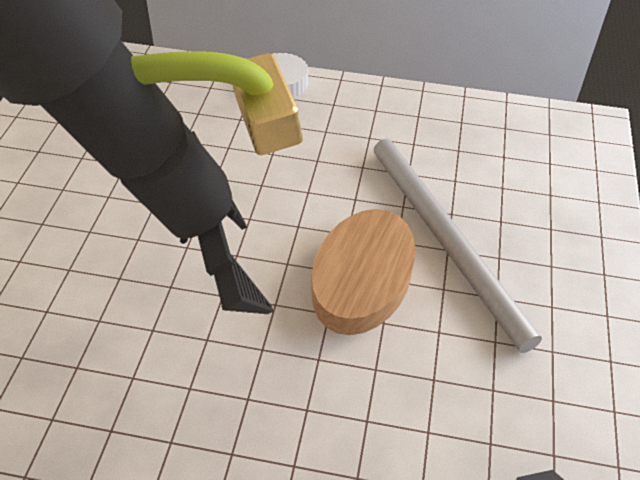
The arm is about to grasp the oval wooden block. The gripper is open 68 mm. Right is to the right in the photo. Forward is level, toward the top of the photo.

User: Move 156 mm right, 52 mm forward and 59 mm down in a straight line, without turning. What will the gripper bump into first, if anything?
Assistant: The oval wooden block
